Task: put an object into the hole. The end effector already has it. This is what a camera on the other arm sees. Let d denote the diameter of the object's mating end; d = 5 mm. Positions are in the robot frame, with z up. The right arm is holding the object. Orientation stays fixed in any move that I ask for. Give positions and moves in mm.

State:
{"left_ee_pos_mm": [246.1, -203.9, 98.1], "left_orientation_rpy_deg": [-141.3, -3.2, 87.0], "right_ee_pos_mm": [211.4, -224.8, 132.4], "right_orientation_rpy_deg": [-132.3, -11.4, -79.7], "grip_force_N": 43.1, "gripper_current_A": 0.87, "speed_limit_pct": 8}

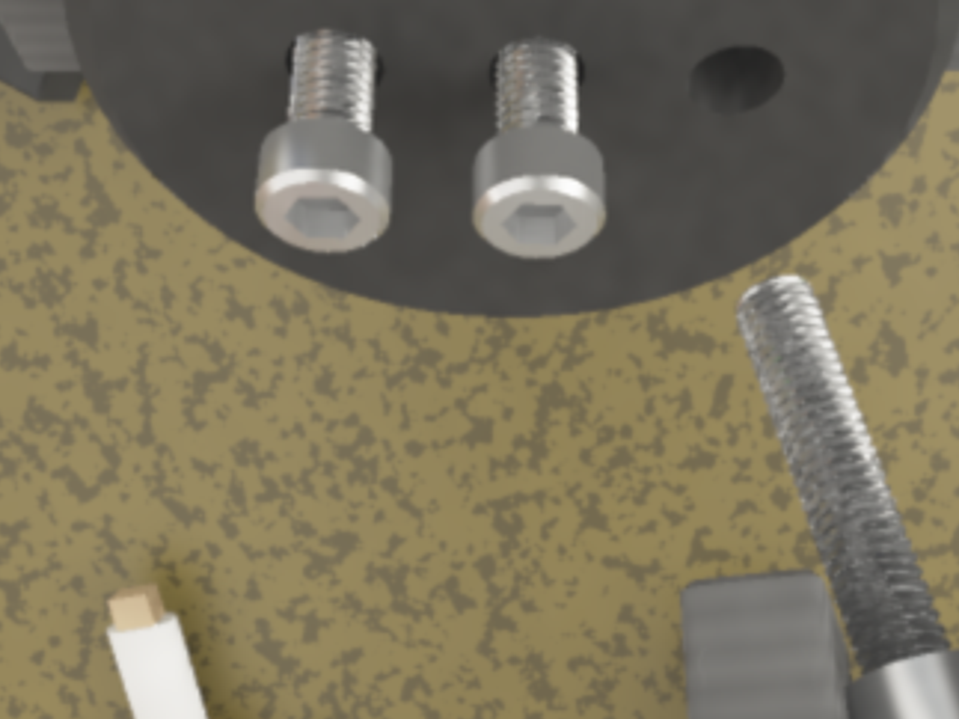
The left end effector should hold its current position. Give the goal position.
[246.1, -203.9, 98.1]
